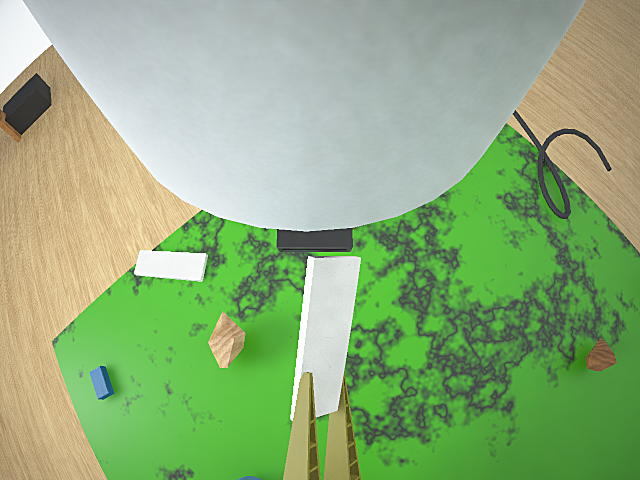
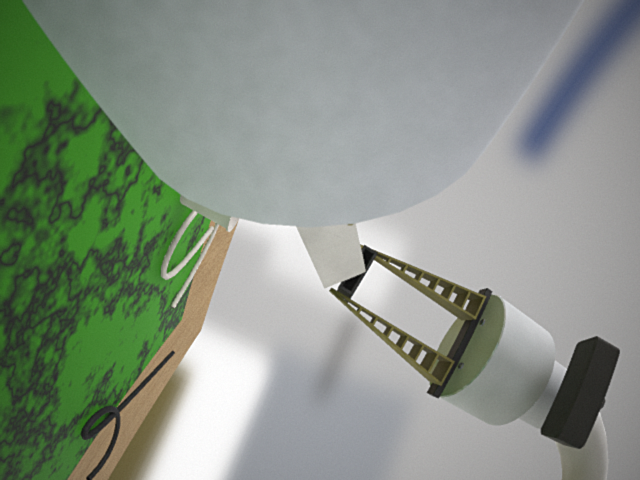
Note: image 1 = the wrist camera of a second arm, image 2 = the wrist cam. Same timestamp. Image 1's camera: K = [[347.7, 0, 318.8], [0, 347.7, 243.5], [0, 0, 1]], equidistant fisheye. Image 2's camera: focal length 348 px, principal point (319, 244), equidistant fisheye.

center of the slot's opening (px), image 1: (314, 250)
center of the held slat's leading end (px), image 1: (335, 256)
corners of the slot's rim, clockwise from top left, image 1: (282, 248), (347, 249), (346, 251), (283, 251)
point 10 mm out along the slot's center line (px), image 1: (314, 272)
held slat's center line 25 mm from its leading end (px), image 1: (329, 308)
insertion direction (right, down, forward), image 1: [0.00, -0.98, 0.19]
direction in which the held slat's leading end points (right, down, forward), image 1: [0.12, -0.99, -0.12]
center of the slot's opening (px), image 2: (358, 269)
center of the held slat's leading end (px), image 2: (343, 277)
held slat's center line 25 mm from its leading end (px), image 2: (337, 256)
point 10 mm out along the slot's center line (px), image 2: (360, 265)
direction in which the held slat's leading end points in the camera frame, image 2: [0.21, 0.54, 0.82]
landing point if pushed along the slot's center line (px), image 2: (343, 277)
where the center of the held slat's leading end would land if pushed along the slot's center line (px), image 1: (335, 252)
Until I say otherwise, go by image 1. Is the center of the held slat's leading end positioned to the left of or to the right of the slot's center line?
right
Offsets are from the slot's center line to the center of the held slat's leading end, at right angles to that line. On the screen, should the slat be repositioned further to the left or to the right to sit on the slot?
It should be repositioned further to the left.
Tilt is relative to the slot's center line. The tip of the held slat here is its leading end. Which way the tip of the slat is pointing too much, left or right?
It points too much to the right.
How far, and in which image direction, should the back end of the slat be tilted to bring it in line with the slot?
7.0° to the right
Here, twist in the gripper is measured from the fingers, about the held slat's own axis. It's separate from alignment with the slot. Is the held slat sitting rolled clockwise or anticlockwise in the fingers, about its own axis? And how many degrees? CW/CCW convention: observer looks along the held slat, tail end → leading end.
18.7° anticlockwise
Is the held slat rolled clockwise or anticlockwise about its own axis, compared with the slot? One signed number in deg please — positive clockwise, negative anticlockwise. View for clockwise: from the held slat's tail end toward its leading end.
37.2
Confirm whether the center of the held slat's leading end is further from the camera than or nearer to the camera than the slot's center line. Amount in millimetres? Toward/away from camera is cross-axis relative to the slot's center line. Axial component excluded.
5 mm further
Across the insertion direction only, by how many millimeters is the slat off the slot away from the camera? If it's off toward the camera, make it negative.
+5 mm
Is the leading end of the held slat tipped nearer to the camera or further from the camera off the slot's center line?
nearer
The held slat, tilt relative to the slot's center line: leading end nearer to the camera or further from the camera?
nearer
